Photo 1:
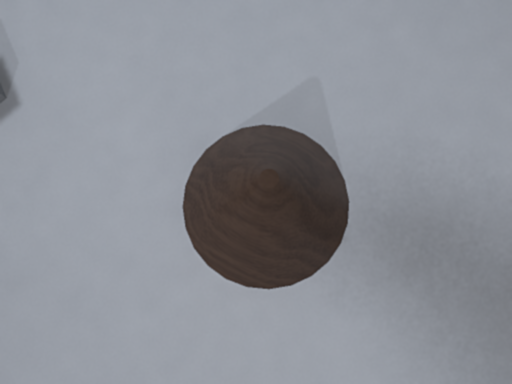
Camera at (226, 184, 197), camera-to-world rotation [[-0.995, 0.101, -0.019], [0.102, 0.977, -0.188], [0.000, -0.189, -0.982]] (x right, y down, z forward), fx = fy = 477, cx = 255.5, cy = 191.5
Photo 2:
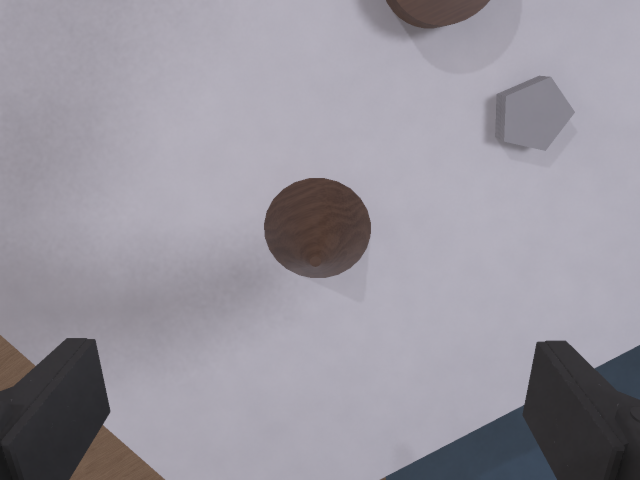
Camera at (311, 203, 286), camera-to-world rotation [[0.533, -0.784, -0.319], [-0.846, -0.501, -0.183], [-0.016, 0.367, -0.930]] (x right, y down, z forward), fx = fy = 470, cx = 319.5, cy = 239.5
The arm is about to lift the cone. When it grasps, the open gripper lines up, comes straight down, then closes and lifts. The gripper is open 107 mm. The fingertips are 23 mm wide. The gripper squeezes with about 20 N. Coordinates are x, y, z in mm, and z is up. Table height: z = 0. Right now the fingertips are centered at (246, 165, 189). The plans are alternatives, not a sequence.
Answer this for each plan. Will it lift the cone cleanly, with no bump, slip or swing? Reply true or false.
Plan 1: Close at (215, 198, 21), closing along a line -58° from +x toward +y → false
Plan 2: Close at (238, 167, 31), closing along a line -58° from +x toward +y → false
